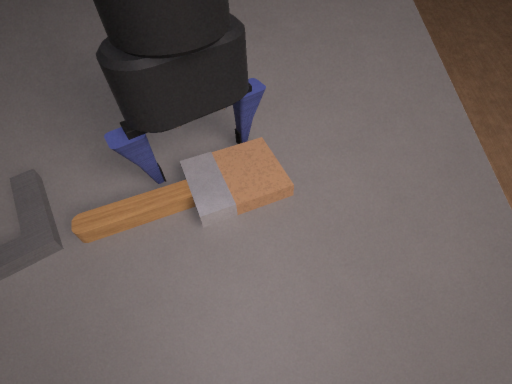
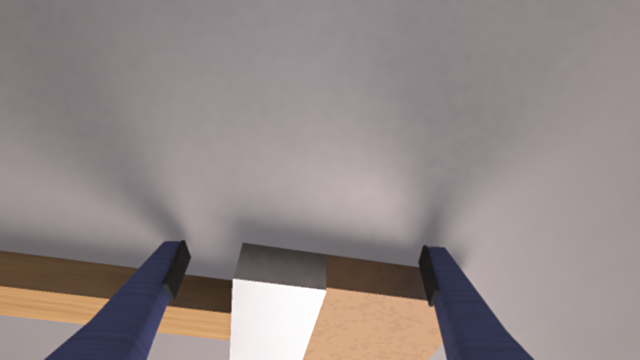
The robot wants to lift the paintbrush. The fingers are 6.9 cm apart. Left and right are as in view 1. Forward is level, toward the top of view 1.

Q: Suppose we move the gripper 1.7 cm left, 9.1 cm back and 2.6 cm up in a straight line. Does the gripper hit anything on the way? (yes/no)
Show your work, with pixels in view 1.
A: Path of the gripper's tip: (203, 160) to (148, 239)
Height above the table: 0.3 cm to 2.9 cm
After 0.7 cm, a finger hits the paintbrush at (239, 144).
Answer: yes
